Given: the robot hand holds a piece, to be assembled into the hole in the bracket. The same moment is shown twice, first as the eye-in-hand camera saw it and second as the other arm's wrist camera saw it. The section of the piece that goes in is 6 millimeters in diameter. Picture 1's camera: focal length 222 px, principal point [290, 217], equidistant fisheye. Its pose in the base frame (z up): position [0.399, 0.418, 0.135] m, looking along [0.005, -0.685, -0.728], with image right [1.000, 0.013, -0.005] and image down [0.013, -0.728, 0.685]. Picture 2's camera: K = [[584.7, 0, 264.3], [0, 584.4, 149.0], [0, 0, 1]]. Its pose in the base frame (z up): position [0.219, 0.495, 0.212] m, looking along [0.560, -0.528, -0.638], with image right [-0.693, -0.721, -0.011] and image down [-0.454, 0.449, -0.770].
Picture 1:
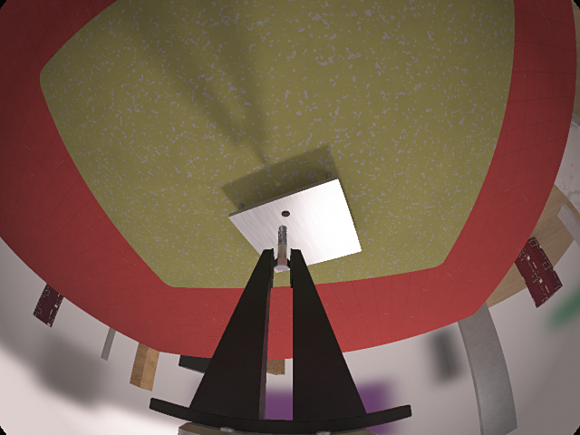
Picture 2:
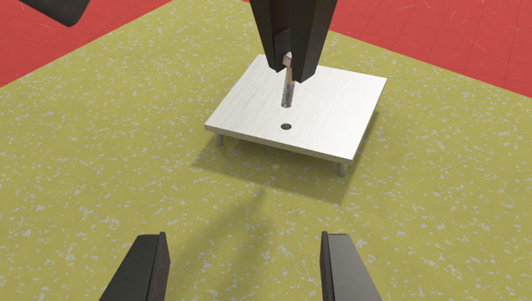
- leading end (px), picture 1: [282, 227]
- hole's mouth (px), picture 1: [285, 213]
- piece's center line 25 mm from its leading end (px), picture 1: [282, 262]
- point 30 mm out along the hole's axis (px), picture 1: [284, 246]
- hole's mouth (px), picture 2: [286, 126]
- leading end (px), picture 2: [286, 106]
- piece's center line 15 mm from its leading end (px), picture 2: [290, 80]
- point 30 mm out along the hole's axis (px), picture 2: [286, 80]
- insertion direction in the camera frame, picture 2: [0.01, 0.77, 0.64]
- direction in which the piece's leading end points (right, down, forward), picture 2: [-0.13, 0.84, 0.52]
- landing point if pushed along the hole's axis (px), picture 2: [285, 129]
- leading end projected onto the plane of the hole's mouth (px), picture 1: [283, 211]

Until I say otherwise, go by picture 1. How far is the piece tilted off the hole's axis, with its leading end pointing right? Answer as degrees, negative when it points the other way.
0

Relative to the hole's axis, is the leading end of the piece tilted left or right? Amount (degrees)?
0°

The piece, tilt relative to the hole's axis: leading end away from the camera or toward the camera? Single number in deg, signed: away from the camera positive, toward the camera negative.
-11

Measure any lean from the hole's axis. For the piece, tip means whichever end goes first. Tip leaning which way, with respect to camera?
Toward the camera.

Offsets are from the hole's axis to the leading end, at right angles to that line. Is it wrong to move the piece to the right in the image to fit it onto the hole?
No

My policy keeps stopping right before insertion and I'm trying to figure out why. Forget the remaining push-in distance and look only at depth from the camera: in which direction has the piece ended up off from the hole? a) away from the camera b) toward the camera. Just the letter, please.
b

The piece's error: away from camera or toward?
Toward the camera.

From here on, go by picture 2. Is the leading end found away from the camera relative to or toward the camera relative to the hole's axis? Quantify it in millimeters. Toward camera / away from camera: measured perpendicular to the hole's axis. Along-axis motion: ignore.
toward, 2.4 mm

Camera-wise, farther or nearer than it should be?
Nearer

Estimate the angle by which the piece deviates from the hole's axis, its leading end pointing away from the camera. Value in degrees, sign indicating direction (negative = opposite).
-8

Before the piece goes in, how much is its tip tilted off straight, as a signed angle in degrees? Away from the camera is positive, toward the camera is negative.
-8°
